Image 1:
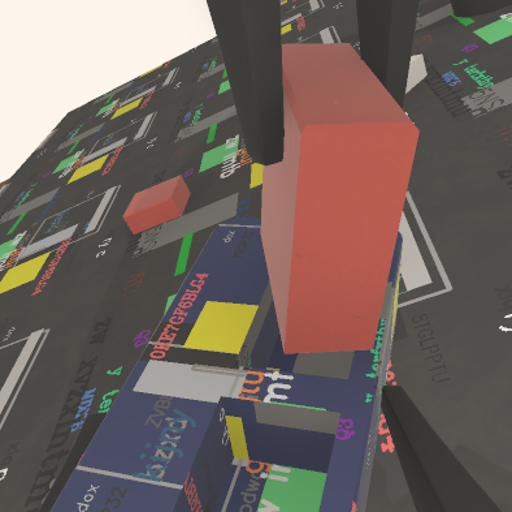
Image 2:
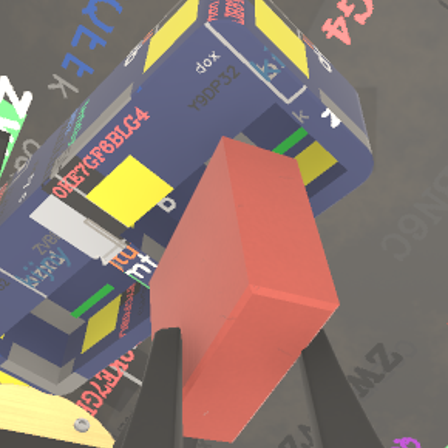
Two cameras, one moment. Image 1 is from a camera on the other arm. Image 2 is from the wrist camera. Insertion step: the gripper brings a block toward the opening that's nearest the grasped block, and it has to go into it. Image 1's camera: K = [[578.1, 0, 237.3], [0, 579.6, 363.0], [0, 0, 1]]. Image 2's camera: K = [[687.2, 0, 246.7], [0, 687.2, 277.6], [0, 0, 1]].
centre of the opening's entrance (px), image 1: (314, 294)
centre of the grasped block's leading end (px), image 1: (309, 288)
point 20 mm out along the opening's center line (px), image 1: (310, 197)
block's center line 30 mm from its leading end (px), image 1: (327, 118)
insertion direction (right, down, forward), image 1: [0.13, 0.71, 0.69]
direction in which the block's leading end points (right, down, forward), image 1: [0.00, 0.74, 0.67]
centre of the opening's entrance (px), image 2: (228, 204)
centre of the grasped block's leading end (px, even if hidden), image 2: (217, 222)
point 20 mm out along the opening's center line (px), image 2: (226, 277)
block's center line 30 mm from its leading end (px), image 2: (236, 348)
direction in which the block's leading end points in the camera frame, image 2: [-0.13, -0.71, 0.69]
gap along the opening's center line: 3.3 mm
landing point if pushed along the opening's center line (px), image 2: (218, 211)
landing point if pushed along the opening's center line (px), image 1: (310, 302)

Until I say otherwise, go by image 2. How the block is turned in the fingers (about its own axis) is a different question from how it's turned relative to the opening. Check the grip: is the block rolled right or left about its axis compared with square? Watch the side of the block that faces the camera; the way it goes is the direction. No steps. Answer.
right

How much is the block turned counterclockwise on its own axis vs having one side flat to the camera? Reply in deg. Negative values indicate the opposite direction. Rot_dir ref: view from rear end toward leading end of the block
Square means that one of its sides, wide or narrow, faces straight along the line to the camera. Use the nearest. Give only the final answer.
-30

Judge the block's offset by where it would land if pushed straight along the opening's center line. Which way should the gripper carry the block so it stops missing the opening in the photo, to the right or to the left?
It should carry it to the right.

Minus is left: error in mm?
-2.0 mm

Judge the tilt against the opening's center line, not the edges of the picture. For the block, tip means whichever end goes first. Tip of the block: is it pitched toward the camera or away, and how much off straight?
Toward, 2°

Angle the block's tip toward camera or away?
away

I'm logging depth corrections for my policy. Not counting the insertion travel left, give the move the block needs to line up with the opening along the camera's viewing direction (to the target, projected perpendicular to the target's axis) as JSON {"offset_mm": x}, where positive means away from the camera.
{"offset_mm": -1.7}

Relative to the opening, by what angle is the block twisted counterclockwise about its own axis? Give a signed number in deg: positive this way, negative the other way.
21

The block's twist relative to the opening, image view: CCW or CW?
CCW

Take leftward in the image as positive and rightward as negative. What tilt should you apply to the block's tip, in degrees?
-7°

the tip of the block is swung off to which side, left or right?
left
